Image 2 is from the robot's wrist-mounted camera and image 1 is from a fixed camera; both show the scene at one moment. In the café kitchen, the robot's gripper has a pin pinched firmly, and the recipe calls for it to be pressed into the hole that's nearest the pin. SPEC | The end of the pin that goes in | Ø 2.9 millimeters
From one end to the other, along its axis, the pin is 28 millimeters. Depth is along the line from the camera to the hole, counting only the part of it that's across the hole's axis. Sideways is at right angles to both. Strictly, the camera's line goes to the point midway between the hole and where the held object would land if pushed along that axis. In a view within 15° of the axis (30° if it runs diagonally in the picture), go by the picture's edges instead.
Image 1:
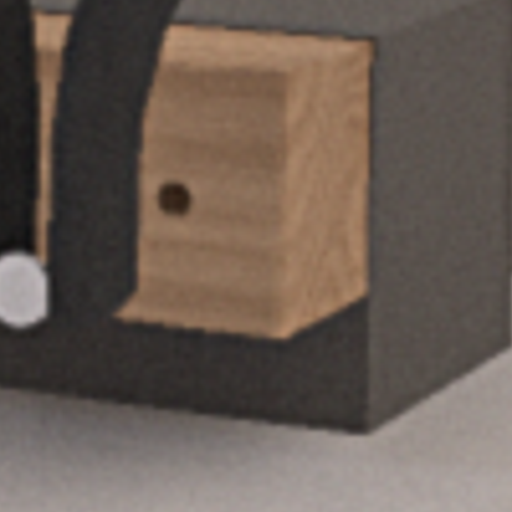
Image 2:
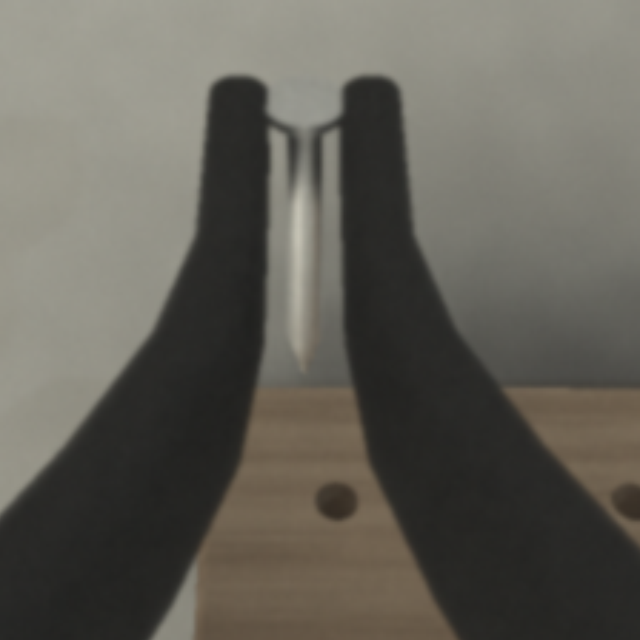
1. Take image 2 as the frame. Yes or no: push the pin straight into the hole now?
No. Shift the pin 3.2 mm to the right and 0.5 mm nearer to the camera. Then push it straight in.
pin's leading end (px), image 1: [141, 235]
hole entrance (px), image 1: [174, 199]
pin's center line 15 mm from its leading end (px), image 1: [78, 263]
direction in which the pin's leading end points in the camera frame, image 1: [0.40, -0.06, 0.91]
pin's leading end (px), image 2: [304, 371]
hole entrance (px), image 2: [336, 501]
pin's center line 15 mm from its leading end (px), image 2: [304, 234]
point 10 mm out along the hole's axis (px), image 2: [340, 418]
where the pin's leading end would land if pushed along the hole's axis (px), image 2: [301, 494]
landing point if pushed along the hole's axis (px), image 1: [202, 209]
